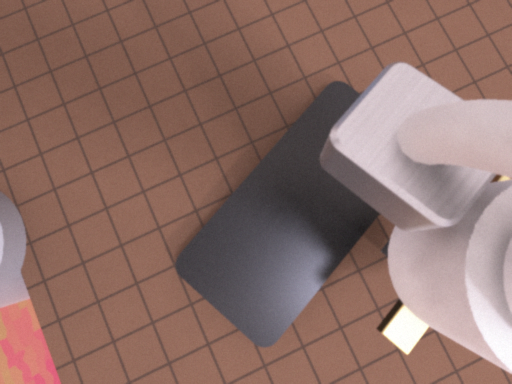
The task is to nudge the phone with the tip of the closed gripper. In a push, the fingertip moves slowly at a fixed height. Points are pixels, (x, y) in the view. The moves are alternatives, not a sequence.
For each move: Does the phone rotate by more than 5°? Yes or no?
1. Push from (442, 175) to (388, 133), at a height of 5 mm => Yes
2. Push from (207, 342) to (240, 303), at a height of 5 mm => No
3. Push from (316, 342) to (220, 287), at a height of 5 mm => Yes
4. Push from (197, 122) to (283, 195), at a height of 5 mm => No
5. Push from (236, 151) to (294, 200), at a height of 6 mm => No
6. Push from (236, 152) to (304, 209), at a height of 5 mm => No
